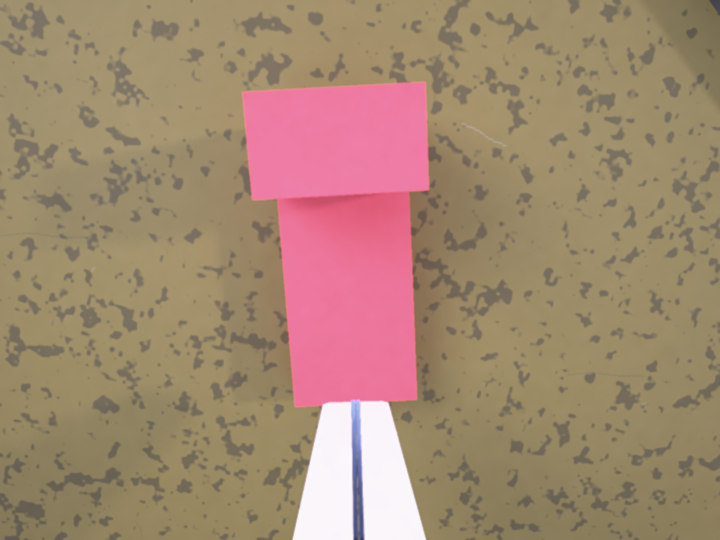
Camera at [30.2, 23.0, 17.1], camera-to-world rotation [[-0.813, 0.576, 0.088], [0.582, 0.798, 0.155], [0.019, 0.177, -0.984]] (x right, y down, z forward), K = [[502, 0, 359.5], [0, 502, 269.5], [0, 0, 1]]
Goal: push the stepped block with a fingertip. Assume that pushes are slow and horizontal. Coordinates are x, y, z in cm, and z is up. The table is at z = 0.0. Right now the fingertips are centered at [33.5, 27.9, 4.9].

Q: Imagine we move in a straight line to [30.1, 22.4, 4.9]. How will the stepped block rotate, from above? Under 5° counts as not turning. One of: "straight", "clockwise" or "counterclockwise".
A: straight
